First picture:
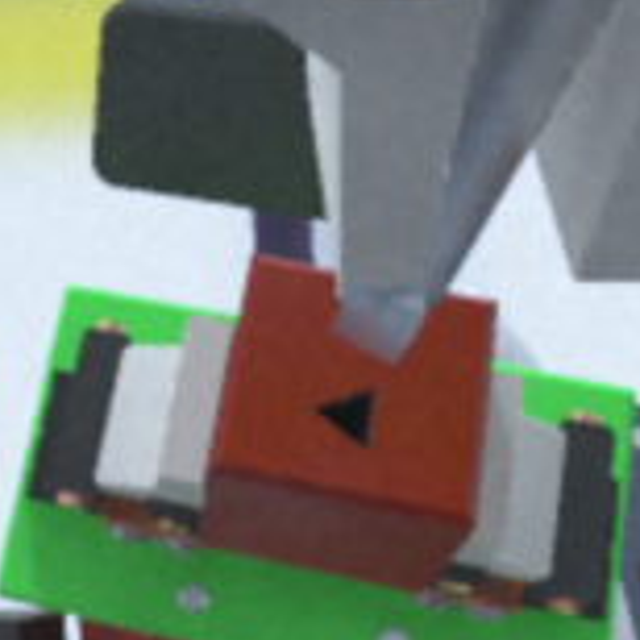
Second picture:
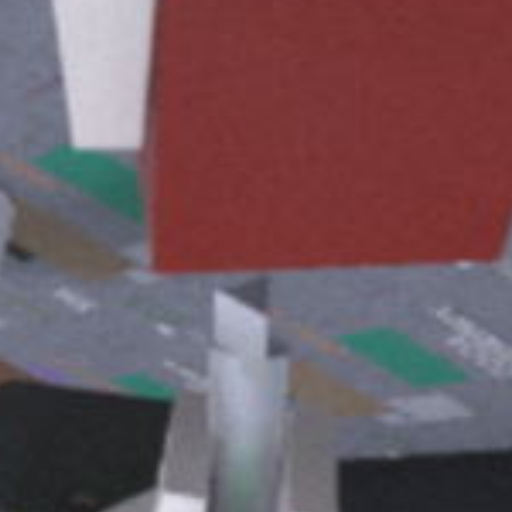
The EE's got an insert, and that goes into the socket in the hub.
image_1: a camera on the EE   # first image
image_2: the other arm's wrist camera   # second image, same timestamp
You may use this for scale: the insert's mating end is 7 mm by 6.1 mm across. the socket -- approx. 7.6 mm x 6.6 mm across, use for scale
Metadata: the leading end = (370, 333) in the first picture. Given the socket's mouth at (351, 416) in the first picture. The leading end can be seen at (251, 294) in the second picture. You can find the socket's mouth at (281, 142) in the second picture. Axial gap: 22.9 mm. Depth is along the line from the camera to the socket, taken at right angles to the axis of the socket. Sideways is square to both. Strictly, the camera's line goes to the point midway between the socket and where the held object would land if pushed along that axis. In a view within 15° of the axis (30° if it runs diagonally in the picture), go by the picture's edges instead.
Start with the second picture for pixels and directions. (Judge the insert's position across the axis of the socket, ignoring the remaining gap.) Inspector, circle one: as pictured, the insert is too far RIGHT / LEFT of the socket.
Left
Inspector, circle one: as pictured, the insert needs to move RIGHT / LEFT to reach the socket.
Right
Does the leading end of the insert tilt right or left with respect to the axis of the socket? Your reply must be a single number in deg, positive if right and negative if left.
-3
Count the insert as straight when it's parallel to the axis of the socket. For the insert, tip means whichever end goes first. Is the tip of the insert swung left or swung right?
It's swung left.
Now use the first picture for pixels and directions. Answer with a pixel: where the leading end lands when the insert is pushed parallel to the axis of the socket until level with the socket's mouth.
(340, 412)
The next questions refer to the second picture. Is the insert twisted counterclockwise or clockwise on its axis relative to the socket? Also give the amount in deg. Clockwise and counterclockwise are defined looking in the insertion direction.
Counterclockwise, 13°
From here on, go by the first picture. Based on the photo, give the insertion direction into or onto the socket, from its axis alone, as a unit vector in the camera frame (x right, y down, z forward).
[0.04, 0.46, 0.89]
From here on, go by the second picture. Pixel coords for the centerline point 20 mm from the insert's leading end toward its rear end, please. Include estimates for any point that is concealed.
(247, 400)
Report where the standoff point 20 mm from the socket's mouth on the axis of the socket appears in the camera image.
(263, 275)
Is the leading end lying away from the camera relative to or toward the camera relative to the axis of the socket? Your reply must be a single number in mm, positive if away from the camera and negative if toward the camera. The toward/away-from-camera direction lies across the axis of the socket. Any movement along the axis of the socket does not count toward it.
-0.4
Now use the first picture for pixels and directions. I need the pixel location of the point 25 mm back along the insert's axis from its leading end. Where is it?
(432, 210)
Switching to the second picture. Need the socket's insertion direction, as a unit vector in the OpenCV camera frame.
[-0.07, -0.77, -0.64]
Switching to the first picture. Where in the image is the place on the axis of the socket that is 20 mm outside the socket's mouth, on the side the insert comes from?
(378, 348)
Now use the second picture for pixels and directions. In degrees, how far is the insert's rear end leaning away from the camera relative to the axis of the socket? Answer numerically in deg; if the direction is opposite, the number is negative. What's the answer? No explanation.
0
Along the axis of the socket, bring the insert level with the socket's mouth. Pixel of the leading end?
(269, 144)
